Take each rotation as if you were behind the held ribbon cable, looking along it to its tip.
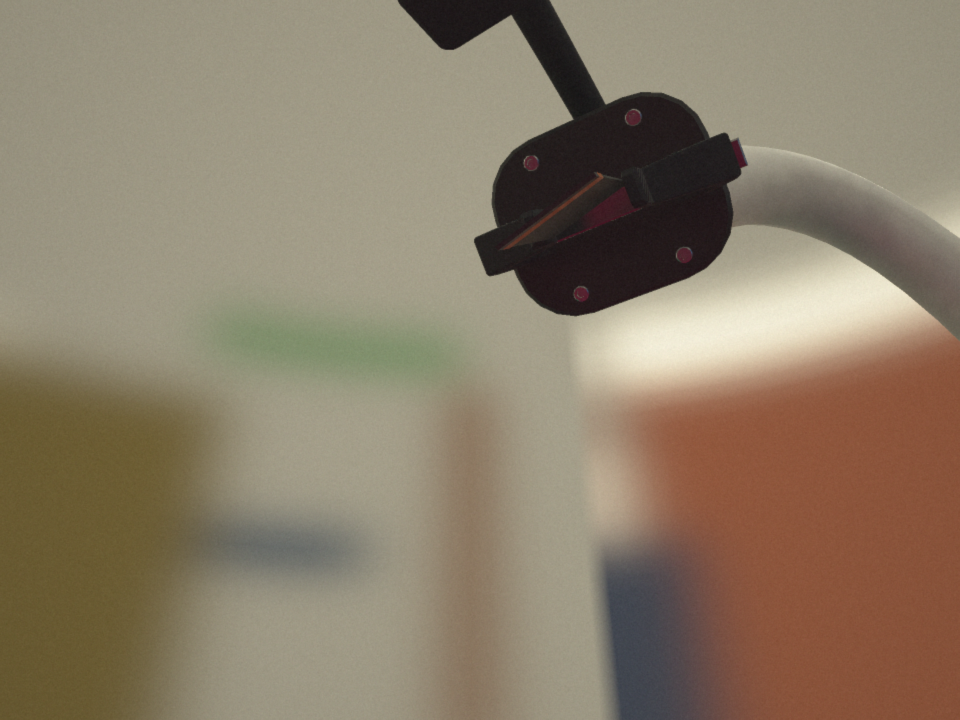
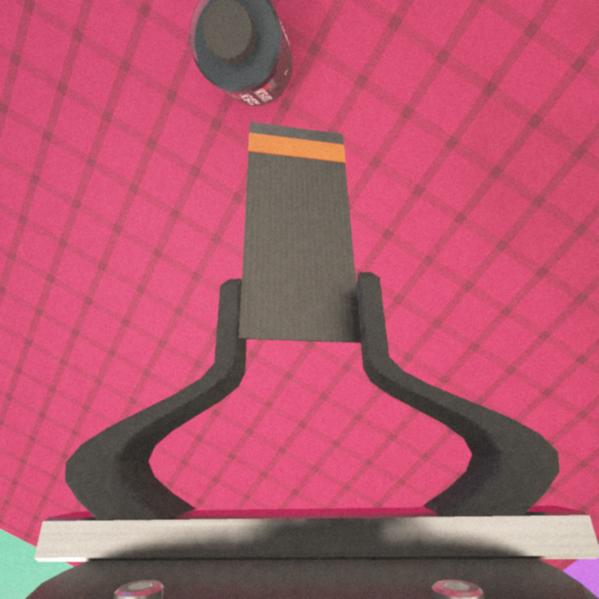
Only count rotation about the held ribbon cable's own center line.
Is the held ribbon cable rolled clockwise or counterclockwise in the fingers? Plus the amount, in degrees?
14° clockwise

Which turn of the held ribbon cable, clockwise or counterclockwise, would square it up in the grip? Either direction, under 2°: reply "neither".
counterclockwise
